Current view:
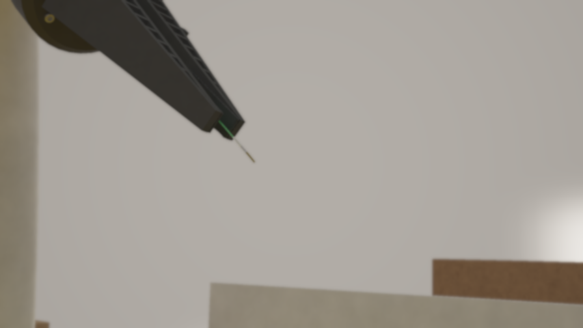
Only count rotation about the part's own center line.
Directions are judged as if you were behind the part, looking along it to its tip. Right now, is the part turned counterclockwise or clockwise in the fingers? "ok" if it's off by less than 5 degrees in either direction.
counterclockwise

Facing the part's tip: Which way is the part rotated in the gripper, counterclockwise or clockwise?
clockwise
